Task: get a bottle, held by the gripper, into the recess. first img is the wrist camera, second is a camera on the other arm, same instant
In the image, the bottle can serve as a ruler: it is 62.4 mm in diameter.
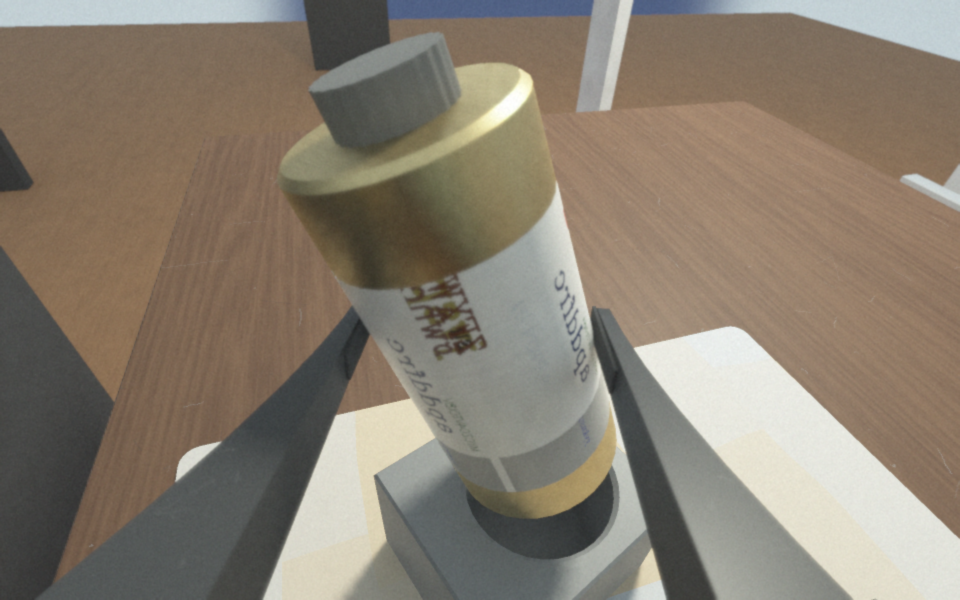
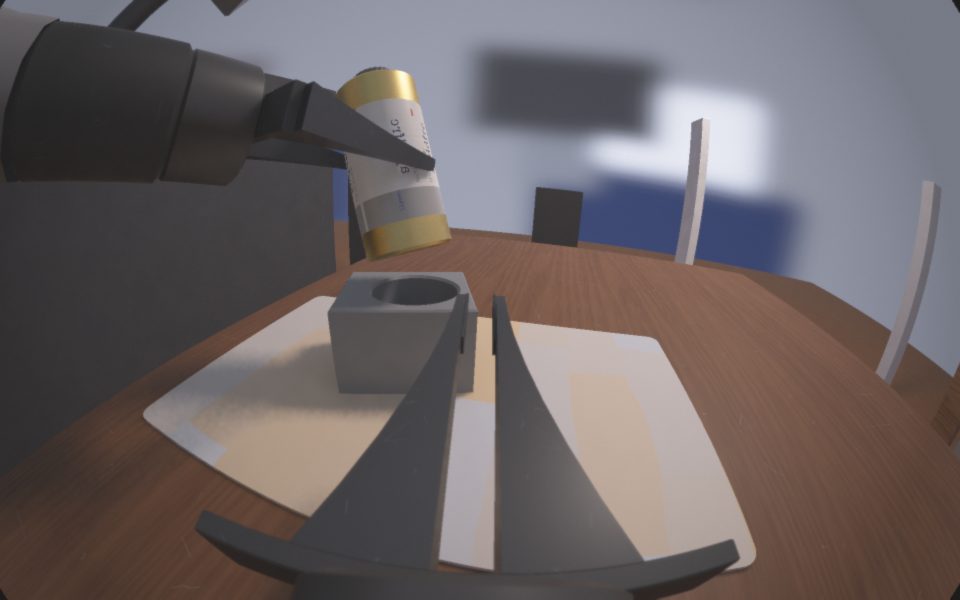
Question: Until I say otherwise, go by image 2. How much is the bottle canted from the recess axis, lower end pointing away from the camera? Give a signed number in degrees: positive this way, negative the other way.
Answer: -15
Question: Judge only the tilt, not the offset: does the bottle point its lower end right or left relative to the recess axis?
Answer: Right
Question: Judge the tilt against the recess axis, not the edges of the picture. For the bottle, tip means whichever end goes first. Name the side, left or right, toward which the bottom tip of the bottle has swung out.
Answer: right
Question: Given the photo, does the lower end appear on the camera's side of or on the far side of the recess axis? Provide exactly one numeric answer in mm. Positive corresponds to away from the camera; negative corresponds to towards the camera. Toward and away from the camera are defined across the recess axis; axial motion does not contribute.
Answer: +3
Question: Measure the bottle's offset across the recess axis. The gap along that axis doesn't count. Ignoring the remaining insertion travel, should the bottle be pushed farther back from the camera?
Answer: No.
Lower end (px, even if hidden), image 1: x=535, y=443
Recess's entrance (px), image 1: x=539, y=479
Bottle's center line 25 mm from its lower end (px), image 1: x=518, y=403
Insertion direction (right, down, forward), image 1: [-0.04, 0.75, 0.66]
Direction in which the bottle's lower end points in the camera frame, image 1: [0.31, 0.74, 0.60]
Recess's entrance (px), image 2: x=414, y=288
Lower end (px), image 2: x=410, y=251
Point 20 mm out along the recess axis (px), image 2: x=414, y=261
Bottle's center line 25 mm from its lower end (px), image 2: x=402, y=218
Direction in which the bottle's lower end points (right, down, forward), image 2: [0.23, 0.96, 0.15]
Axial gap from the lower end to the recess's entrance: 27 mm
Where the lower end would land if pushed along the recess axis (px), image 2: x=410, y=287
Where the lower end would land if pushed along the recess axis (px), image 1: x=528, y=478
